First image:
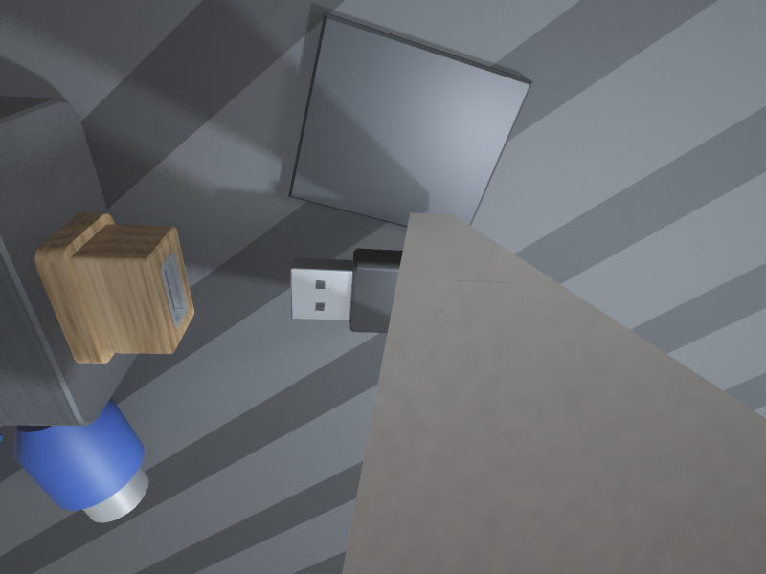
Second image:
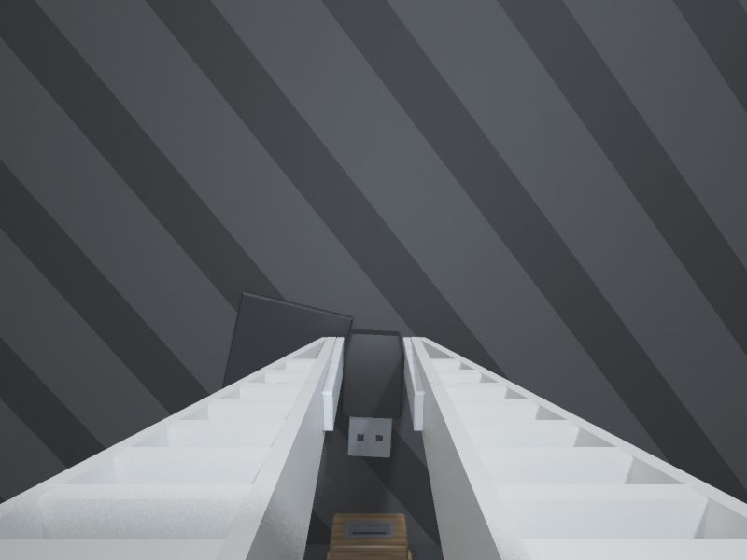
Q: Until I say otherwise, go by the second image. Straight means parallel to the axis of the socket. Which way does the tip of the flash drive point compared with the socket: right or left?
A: Left
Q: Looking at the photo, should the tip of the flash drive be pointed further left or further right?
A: It should be pointed further right.
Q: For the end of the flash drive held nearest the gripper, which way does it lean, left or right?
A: right
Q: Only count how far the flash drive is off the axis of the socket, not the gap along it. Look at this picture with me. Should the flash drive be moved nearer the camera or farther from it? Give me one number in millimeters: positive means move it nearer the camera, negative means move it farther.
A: +1.6 mm
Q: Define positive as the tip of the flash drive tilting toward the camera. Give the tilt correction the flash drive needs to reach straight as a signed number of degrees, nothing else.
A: -3
